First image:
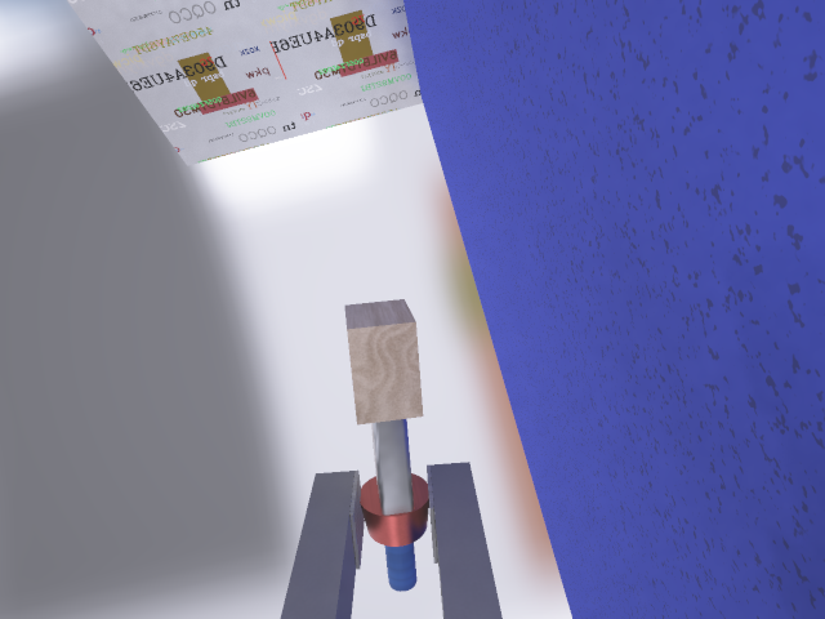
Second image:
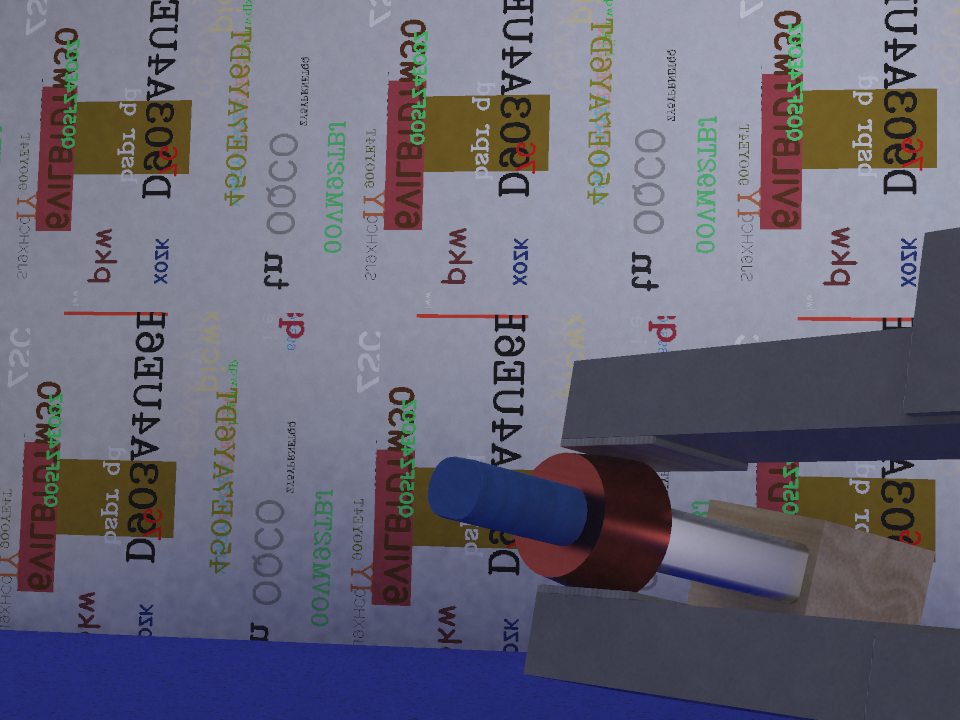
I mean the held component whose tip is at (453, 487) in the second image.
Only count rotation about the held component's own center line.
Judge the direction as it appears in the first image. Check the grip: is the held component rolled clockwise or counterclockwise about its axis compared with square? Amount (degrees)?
Counterclockwise, 7°
